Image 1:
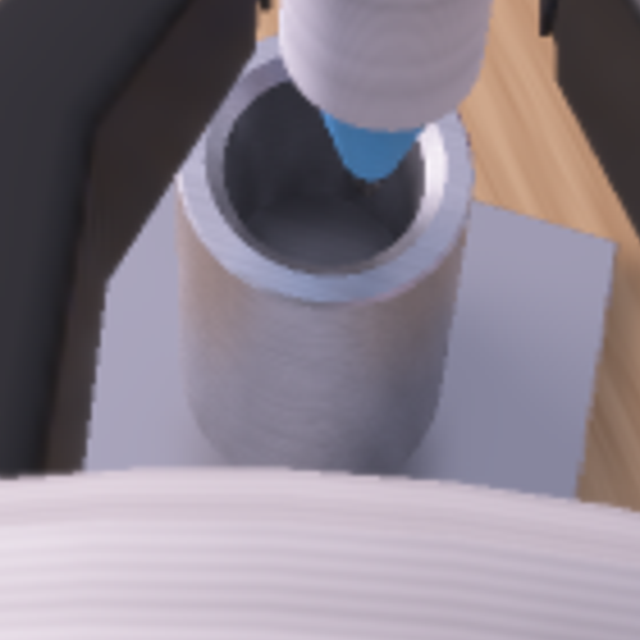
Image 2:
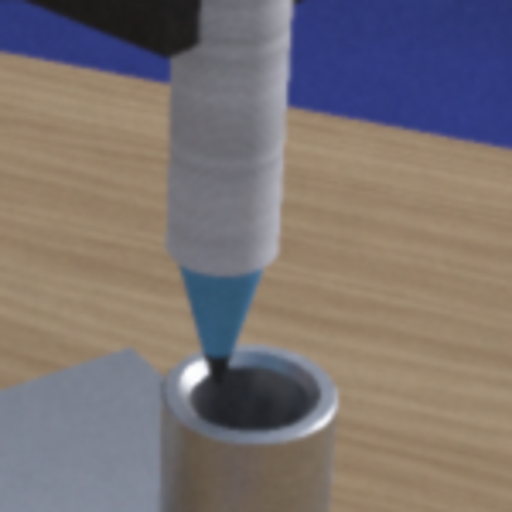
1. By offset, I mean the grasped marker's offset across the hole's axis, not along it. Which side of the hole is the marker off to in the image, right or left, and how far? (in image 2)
Left, 4.8 mm
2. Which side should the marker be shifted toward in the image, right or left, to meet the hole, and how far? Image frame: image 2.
Right, 4.8 mm
